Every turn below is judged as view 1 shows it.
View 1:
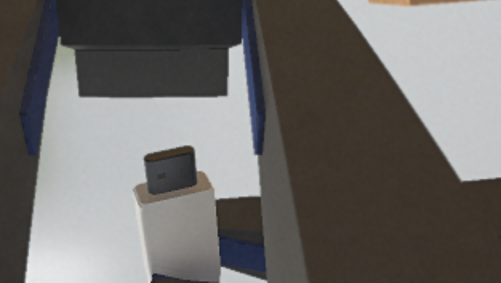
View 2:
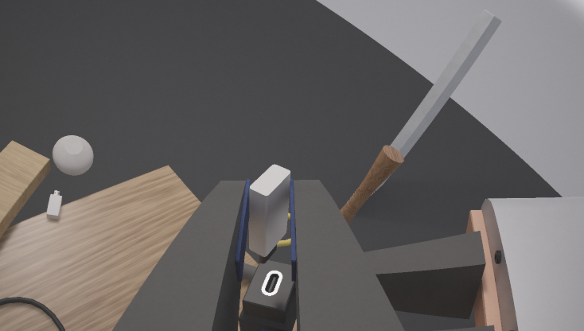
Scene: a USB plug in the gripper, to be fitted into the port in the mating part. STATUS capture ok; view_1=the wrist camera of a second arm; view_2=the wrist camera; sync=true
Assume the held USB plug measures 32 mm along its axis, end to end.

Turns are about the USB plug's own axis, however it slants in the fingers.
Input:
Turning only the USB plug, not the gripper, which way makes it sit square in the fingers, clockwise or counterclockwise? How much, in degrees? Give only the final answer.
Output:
31.4 degrees clockwise

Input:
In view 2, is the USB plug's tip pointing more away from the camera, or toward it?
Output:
Away

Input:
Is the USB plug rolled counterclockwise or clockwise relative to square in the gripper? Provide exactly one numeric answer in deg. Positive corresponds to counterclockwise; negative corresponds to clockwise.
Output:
31.4
